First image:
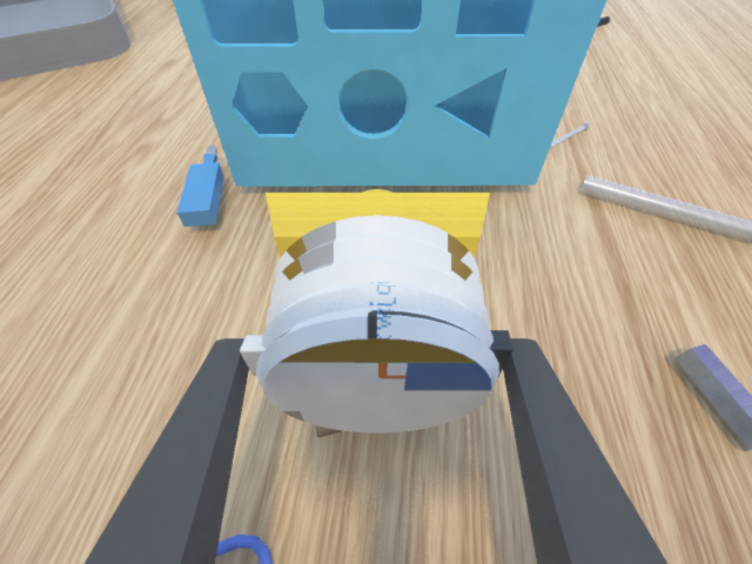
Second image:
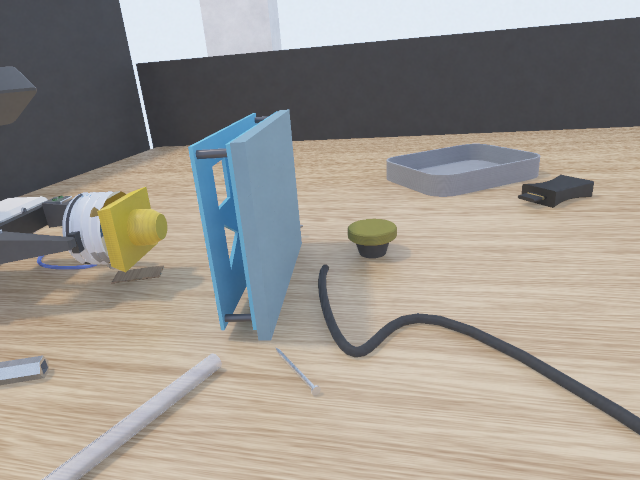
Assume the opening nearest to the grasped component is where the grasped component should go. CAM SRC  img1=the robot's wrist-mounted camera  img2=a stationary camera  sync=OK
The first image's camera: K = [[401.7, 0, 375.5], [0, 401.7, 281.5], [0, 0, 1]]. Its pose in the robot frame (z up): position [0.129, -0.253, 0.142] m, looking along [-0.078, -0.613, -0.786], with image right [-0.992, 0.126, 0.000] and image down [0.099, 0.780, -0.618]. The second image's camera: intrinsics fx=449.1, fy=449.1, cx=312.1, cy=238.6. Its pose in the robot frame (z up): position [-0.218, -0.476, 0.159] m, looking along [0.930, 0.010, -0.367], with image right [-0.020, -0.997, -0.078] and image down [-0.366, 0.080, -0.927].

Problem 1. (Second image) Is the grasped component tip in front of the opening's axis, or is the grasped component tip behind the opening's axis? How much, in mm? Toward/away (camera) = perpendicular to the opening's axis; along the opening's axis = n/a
in front, 0.5 mm
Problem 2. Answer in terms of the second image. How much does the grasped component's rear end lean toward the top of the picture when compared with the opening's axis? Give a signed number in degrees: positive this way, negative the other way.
1
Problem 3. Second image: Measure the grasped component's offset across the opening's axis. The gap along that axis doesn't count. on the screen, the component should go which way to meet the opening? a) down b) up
b
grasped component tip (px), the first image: (377, 213)
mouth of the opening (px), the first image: (373, 106)
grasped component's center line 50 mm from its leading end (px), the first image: (377, 341)
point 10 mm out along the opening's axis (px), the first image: (373, 118)
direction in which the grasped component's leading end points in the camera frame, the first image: [0.00, -0.78, 0.63]
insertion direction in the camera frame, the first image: [-0.01, -0.79, 0.62]
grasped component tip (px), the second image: (161, 226)
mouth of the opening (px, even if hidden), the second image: (243, 219)
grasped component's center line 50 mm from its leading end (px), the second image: (102, 228)
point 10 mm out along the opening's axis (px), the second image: (231, 220)
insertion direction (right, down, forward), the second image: [0.99, -0.04, -0.12]
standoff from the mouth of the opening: 66.2 mm
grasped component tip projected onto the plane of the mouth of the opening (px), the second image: (243, 223)
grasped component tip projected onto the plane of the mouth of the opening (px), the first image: (375, 111)
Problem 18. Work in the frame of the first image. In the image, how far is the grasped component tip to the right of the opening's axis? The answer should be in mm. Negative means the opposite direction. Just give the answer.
1.3
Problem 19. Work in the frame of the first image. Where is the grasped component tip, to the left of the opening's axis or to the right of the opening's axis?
right
